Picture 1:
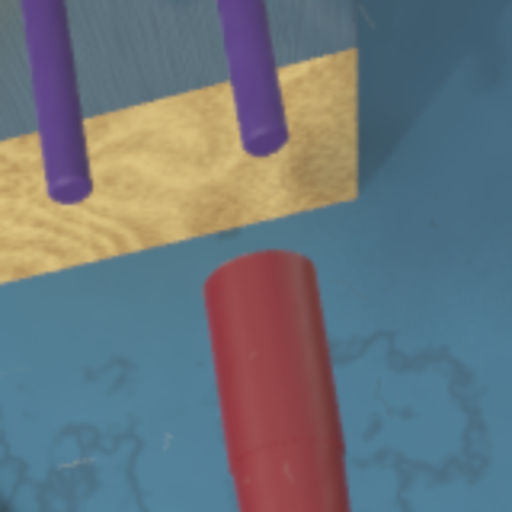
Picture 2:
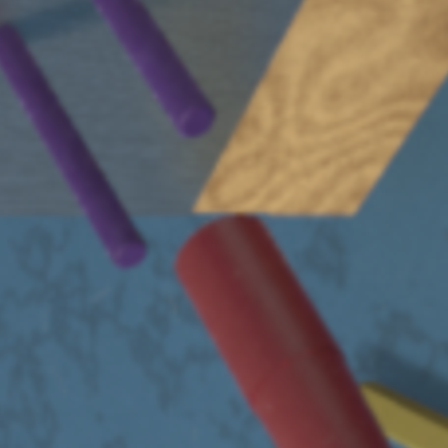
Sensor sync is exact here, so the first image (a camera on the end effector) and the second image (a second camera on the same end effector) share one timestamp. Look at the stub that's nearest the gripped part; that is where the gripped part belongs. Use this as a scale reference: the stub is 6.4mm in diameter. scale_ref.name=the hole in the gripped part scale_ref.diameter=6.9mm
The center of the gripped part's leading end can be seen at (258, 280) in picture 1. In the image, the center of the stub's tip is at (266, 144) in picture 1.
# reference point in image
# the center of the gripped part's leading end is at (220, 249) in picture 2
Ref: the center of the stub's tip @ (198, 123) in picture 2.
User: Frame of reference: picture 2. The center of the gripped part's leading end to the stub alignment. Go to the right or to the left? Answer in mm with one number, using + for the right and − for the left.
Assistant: +7.1
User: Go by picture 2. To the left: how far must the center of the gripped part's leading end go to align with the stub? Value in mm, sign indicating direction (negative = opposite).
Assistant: -7.1
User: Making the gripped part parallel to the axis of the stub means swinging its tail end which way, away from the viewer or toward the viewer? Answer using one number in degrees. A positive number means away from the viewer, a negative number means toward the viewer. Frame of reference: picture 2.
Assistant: +1.0
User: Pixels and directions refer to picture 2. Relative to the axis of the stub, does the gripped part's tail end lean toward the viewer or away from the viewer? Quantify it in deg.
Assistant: 1.0° toward
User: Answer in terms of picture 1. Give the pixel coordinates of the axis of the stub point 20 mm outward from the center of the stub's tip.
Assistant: (290, 282)
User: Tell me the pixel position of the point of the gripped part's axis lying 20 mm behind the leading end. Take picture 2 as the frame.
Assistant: (284, 359)
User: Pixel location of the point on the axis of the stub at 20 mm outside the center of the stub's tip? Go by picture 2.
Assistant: (262, 218)
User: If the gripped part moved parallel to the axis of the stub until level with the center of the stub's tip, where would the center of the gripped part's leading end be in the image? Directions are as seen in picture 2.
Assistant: (153, 142)
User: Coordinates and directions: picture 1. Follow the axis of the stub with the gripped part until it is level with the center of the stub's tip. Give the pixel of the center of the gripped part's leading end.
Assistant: (231, 124)
